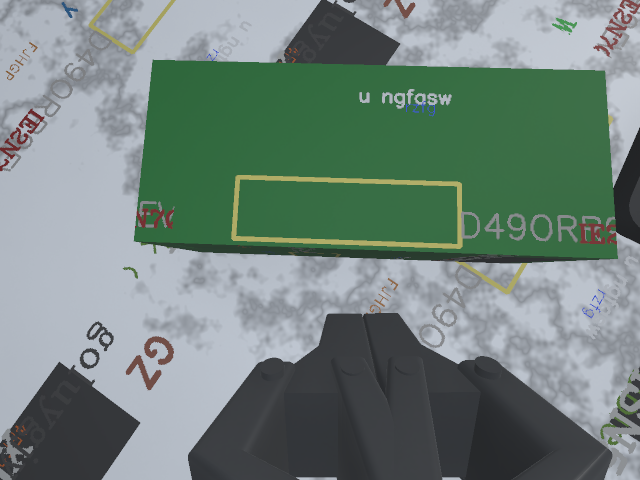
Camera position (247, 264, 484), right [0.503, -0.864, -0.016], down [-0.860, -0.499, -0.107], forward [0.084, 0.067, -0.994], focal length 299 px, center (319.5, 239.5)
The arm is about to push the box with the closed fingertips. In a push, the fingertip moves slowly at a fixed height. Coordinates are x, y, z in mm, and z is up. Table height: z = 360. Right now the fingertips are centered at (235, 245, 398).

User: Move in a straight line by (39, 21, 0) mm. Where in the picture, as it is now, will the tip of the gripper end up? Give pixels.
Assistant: (365, 192)

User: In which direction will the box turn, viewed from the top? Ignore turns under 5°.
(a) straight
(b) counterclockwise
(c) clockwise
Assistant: a

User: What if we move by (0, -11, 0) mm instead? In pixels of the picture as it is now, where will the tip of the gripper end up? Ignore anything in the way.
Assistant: (398, 369)

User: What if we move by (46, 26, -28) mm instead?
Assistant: (353, 188)

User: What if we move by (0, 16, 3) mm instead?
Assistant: (312, 320)

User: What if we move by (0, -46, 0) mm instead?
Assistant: (513, 438)

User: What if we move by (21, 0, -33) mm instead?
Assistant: (377, 279)
